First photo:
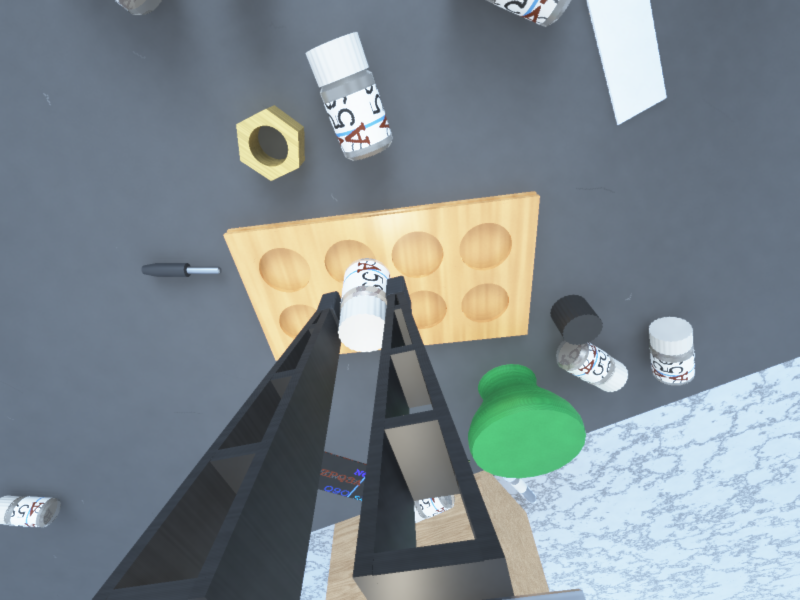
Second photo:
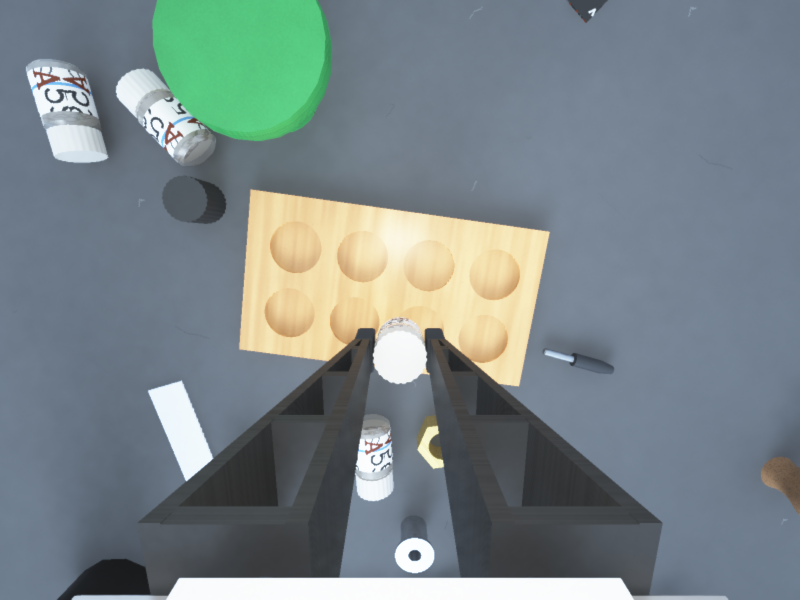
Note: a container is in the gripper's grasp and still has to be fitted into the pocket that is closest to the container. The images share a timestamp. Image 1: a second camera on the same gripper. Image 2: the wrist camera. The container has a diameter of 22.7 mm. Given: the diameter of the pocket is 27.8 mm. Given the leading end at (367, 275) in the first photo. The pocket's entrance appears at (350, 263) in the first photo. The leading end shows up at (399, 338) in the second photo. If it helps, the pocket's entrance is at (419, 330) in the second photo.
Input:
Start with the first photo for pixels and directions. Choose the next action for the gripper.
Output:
Tilt the container's back end 4° towards the camera, pivoting on its leading end. Move the container 10 mm left and 5 mm away from the camera. Then slide it straight in.
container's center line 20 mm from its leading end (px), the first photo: (366, 300)
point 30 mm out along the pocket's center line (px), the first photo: (344, 293)
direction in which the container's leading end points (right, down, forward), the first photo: [-0.04, -0.62, 0.78]
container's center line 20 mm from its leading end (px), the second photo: (399, 346)
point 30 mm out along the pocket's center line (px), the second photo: (422, 345)
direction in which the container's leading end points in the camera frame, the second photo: [0.00, -0.08, 1.00]
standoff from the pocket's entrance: 18 mm
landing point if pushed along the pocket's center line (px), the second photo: (400, 330)
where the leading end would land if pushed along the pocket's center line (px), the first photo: (369, 259)
